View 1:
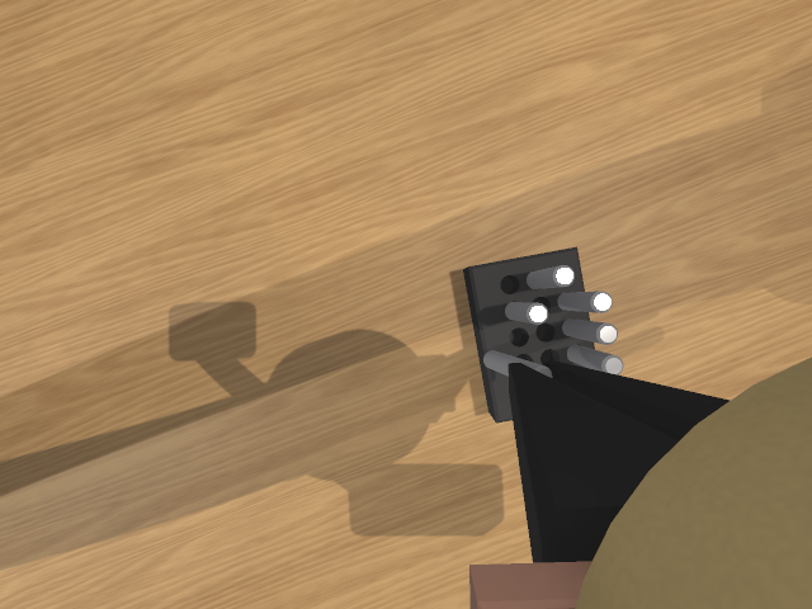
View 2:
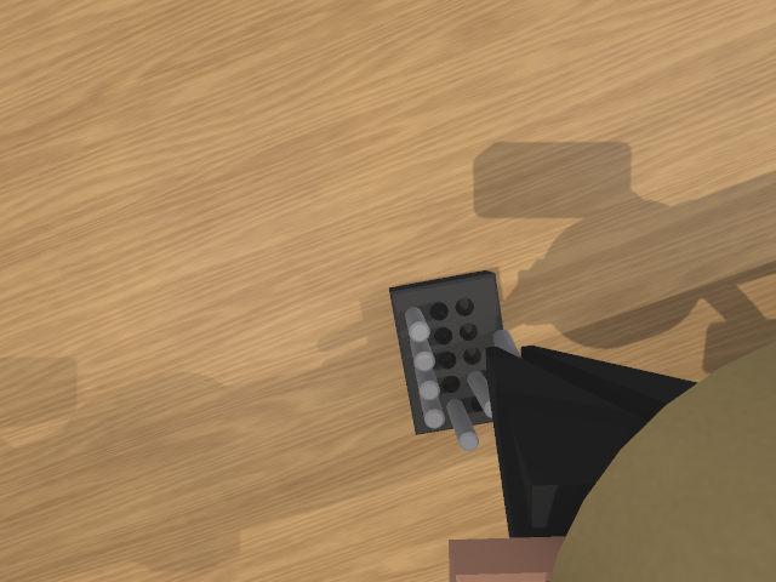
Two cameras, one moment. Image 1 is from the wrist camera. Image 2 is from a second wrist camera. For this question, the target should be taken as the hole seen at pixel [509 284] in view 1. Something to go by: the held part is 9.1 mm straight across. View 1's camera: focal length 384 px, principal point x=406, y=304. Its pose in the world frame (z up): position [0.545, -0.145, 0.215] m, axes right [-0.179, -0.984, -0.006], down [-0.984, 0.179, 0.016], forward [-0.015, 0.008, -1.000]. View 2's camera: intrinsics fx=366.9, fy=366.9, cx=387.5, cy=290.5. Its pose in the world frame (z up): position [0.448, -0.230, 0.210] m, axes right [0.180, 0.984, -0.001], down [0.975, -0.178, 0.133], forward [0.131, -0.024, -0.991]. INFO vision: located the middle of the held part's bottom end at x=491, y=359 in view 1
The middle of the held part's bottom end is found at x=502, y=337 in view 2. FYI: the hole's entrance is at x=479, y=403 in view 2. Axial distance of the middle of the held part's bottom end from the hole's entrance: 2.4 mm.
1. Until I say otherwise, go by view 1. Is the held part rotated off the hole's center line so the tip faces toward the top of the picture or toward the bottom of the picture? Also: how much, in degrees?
0 deg

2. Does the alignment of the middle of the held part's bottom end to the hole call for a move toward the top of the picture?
yes

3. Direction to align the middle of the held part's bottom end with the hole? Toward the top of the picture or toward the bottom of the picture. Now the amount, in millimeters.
37.2 mm up

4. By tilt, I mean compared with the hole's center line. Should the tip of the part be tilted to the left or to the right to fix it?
The tip should be tilted to the right.

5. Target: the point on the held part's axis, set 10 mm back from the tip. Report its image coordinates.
x=500, y=362

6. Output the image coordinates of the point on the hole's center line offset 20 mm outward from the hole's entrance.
x=521, y=283

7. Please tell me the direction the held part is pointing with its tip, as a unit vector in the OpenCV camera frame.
[-0.20, -0.01, 0.98]

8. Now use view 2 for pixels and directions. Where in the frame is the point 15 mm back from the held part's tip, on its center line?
x=504, y=345

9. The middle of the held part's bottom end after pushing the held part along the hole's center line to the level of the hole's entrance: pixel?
x=500, y=336

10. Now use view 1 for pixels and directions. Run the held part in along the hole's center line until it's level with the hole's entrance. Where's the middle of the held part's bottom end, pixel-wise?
x=490, y=358
